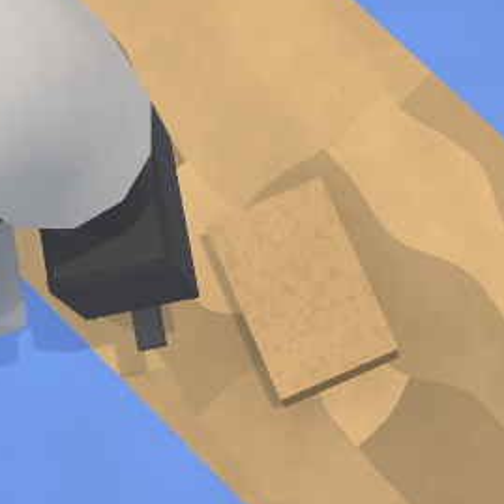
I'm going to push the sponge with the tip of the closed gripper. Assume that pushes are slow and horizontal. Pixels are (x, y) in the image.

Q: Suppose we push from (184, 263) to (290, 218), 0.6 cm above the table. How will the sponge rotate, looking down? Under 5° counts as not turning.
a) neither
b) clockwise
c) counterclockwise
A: b
